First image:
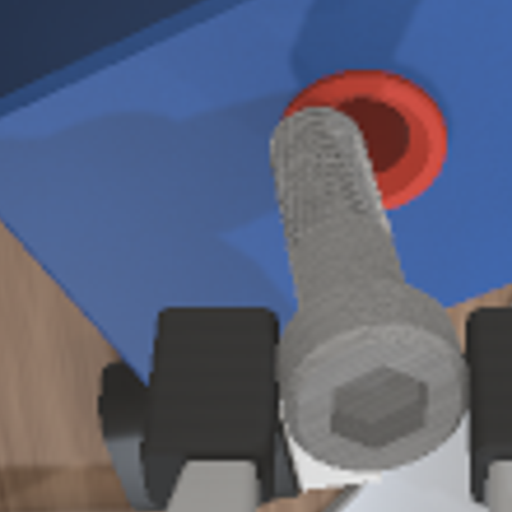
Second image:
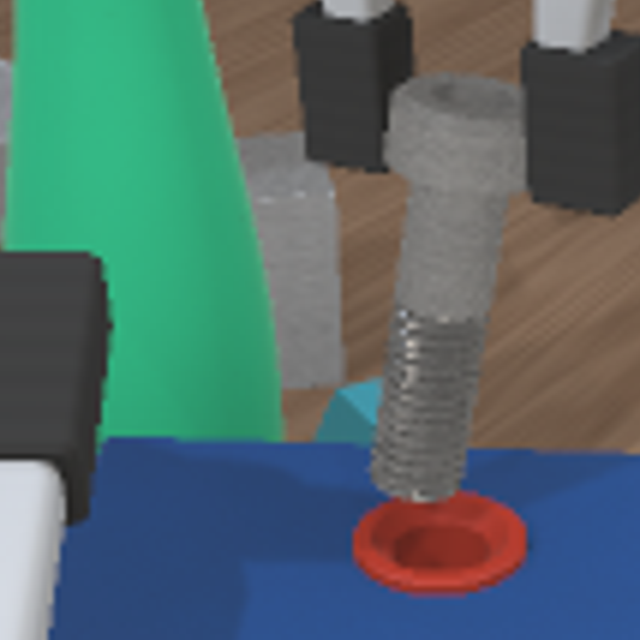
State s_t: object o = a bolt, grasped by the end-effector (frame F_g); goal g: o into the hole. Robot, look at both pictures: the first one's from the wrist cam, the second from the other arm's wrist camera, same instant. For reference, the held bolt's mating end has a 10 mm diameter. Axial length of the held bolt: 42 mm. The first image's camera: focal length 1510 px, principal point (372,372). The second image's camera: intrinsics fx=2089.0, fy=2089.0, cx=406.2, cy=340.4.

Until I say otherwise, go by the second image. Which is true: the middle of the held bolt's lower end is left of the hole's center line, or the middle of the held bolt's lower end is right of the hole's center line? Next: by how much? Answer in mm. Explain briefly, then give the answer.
Tip at (415,479), hole at (440,534)
Gap along the axis ≈ 3.4 mm
Pushed straight in, it lands at (415,508)
Its miss has a component of 23.6 px left
Scale that way ≈ 9.68 px/mm
Offset = 23.6 / 9.68 = 2.4 mm
Answer: 2.4 mm left
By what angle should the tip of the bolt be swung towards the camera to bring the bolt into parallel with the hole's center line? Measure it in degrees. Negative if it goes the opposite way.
-2
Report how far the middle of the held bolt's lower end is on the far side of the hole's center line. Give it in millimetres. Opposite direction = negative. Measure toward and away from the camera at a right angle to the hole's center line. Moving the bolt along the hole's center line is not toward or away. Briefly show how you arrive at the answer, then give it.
The second image: tip at (415,479), hole at (440,534)
The first image: tip at (316,147), hole at (362,149)
Let g be the gap along the axis, d the offset away from the second image's camera, and s the offset to the right in the second image
s ≈ -2.4 mm
In the second image it looks 5.6 mm out along the axis: 0.84 g + 0.54 d = 5.6
In the first image it looks -0.5 mm out along the axis: 0.6 g - 0.69 d - 0.41 s = -0.5
Solving: g = 3.4 mm, d = 5.1 mm
Answer: 5.1
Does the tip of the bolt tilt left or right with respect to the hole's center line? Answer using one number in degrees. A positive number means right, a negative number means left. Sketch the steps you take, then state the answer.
Tip at (415,479)
30 mm back along its center line: (456,212)
If it were straight, that would be at (407,214)
The difference has a component of 48.4 px right
At about 10.27 px/mm, that's 48.4 / 10.27 = 4.7 mm
Its tail end leans asin(4.7 / 30) = 9° that way, so its tip points left
Answer: -9
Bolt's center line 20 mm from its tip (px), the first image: (342,256)
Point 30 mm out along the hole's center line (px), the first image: (374,349)
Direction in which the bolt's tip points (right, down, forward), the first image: [-0.15, -0.62, 0.77]
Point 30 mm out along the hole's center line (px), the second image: (434,268)
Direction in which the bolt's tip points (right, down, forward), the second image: [-0.13, 0.90, 0.42]
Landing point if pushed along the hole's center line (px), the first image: (315,127)
